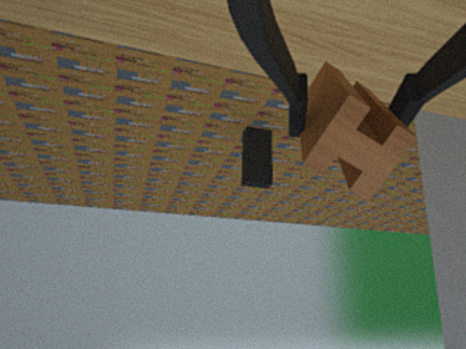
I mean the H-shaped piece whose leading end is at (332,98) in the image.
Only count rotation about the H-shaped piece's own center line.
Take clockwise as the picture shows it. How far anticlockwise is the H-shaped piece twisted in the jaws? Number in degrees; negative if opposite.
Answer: -31
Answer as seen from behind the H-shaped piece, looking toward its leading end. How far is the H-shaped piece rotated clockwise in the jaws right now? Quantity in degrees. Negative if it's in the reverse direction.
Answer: 31
